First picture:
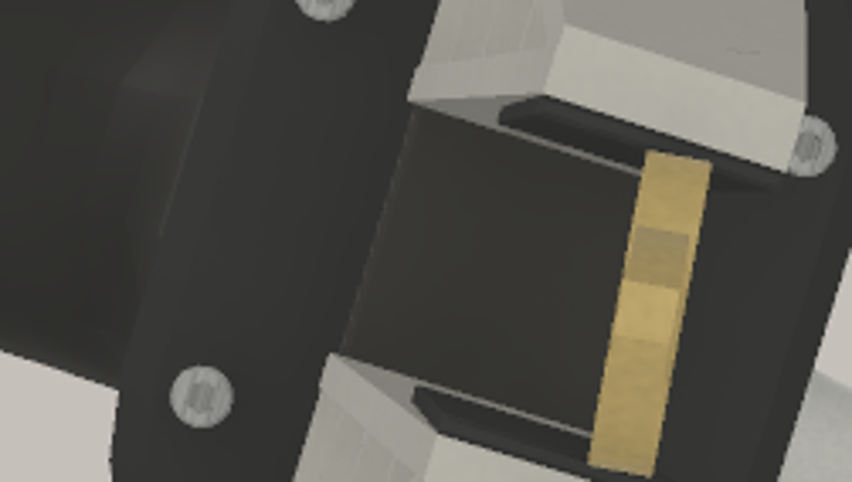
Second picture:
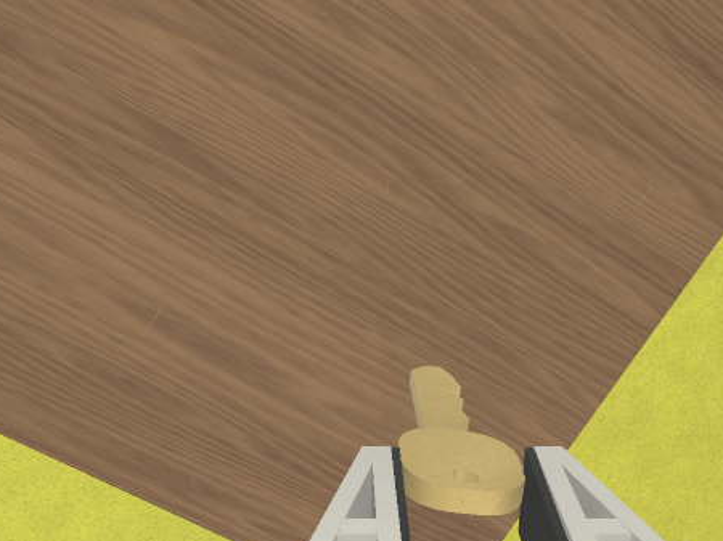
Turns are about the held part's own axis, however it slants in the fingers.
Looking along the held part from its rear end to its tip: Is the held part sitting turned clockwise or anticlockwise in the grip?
clockwise

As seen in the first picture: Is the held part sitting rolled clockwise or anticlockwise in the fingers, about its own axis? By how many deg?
anticlockwise, 6.5°
